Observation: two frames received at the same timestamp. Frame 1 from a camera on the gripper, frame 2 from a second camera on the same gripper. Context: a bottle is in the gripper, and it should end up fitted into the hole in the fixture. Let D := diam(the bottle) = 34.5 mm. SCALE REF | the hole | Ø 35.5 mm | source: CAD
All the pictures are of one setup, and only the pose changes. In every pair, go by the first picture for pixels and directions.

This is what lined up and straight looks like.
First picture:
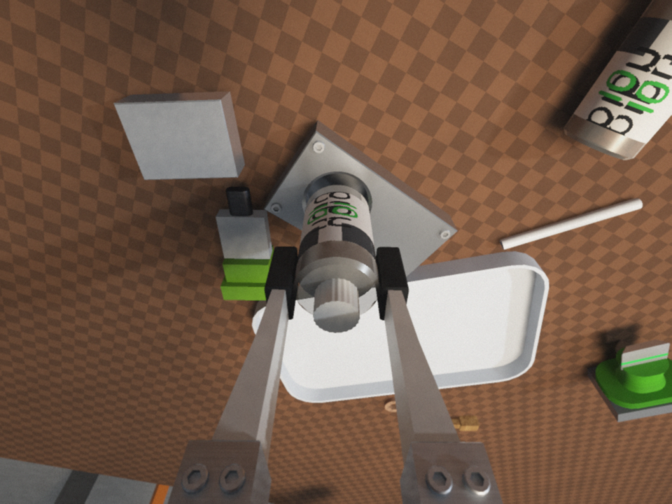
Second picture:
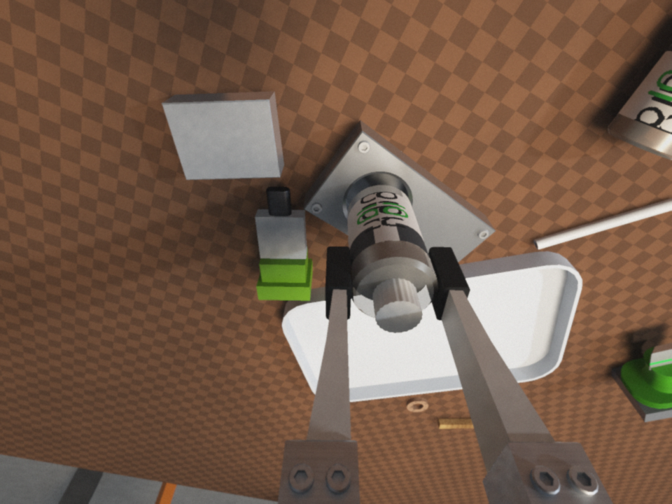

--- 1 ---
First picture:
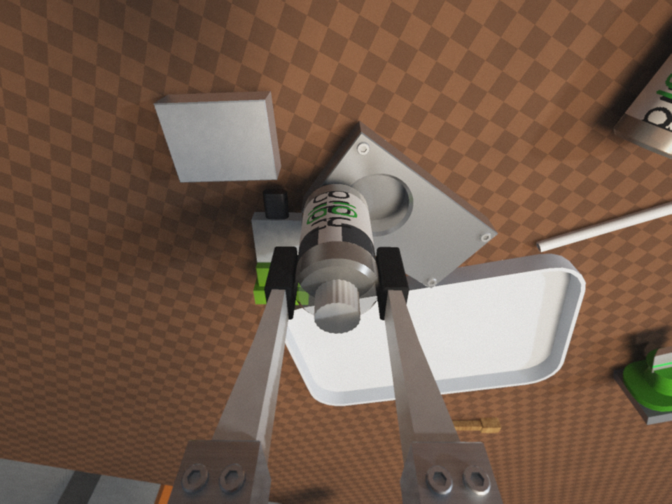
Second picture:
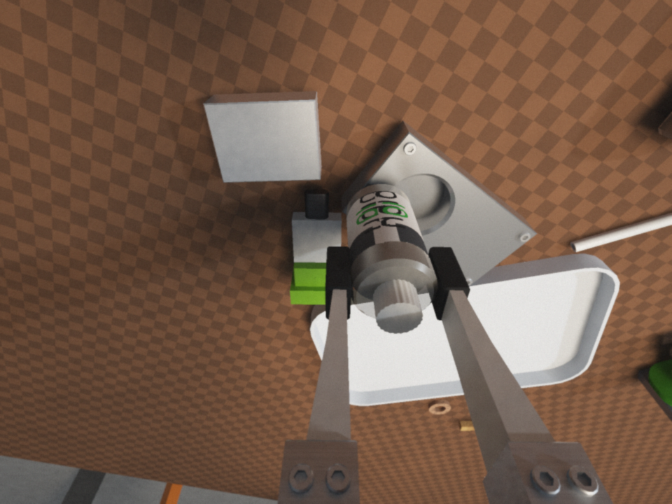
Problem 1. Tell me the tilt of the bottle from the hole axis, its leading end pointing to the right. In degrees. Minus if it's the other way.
0
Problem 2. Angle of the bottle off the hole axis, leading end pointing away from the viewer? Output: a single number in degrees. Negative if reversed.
-1
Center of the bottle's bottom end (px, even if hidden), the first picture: x=336, y=211
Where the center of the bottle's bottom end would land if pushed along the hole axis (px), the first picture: x=336, y=207

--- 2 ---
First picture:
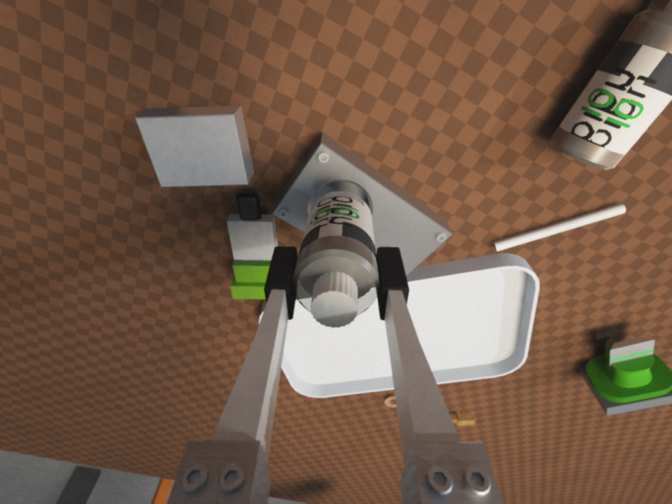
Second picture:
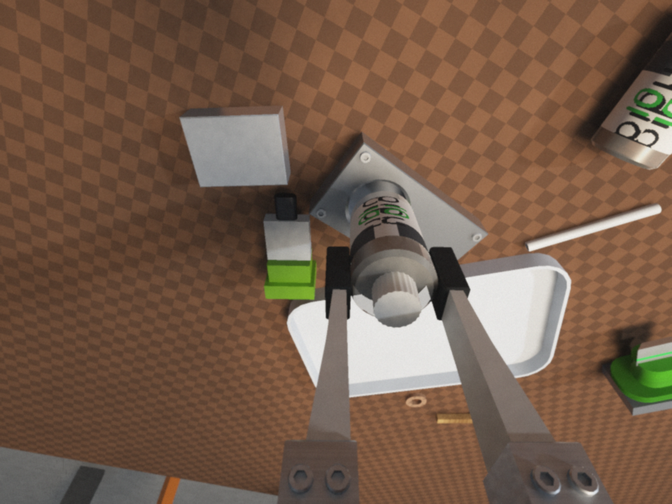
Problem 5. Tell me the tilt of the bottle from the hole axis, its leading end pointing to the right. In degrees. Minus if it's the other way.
2
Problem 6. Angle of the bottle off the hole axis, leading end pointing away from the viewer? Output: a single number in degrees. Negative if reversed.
6
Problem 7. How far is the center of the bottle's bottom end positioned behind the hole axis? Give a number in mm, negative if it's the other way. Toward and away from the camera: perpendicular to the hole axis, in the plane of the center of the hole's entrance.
-5.0
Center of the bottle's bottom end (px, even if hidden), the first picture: x=340, y=219
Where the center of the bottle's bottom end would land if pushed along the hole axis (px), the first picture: x=340, y=202

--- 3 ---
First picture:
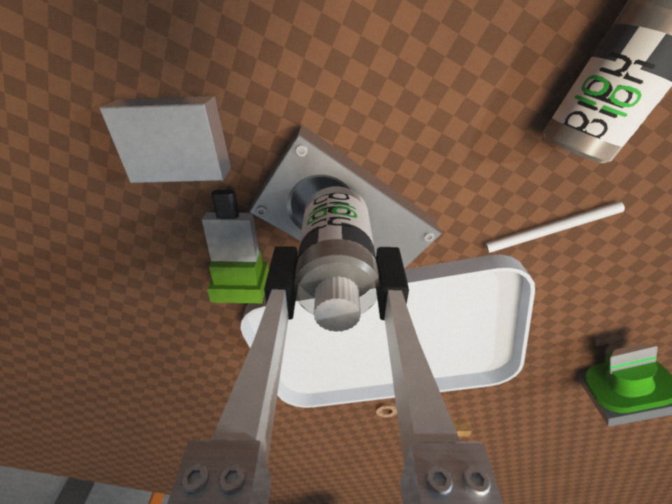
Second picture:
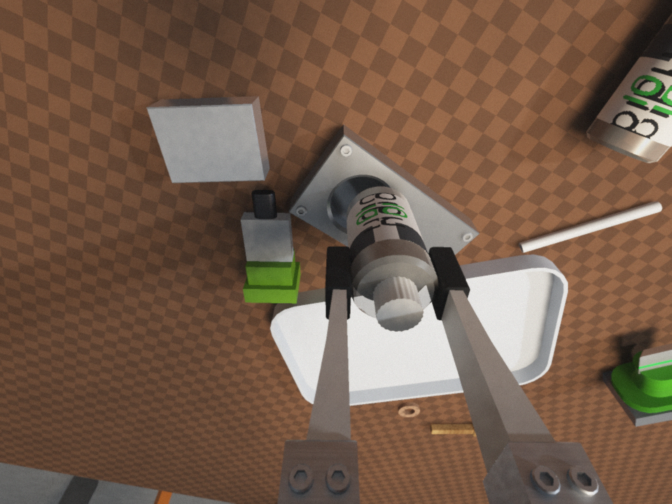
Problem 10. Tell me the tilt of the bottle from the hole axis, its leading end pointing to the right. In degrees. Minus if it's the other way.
-1
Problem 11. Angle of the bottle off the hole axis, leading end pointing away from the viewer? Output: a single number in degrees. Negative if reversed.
0
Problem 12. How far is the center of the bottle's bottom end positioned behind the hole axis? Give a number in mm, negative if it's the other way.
-1.5
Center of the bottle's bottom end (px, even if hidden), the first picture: x=336, y=214
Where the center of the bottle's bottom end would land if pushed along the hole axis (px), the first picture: x=336, y=205
